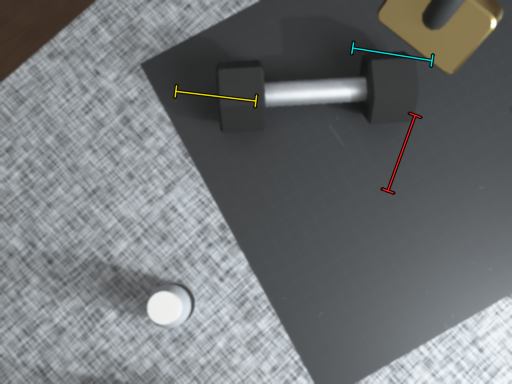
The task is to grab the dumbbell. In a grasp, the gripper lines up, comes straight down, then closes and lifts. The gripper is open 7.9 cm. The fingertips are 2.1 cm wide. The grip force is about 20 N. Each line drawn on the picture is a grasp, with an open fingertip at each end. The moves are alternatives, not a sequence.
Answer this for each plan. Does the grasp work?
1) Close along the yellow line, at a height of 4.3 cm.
No
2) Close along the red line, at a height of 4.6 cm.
No
